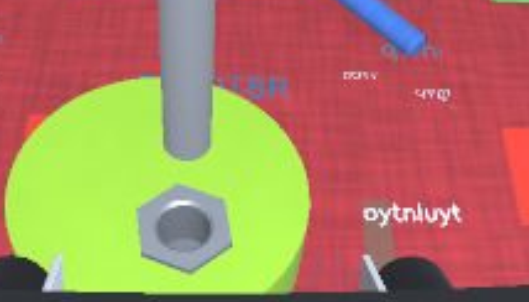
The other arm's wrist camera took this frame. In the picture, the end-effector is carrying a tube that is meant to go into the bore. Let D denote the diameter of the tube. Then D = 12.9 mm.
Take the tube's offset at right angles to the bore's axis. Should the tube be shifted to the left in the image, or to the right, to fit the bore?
It should be shifted to the left.
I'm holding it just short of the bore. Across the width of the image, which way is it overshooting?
To the right.
